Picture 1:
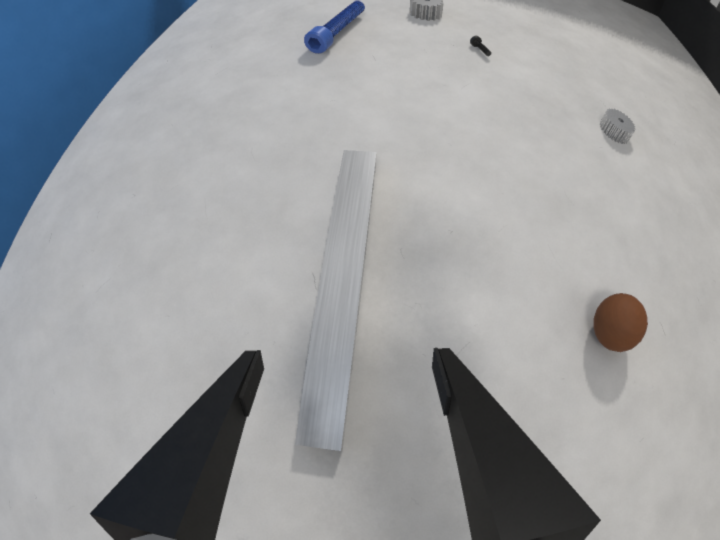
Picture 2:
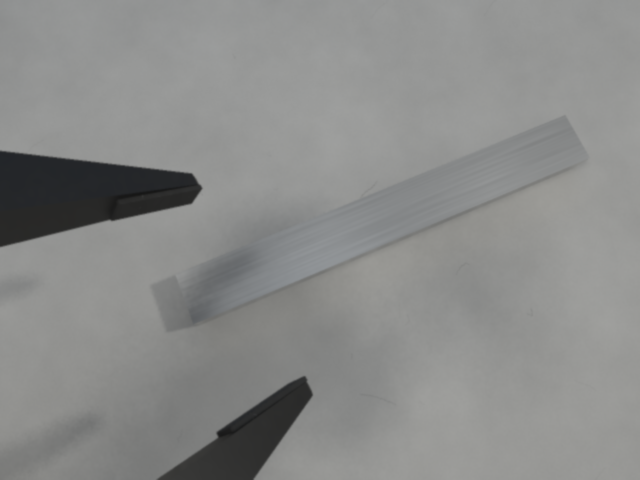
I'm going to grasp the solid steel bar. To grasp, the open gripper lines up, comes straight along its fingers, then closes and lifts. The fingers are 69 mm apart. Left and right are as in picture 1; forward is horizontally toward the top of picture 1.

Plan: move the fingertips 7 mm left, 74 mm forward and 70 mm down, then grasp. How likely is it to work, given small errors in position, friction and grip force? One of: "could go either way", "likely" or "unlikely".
could go either way
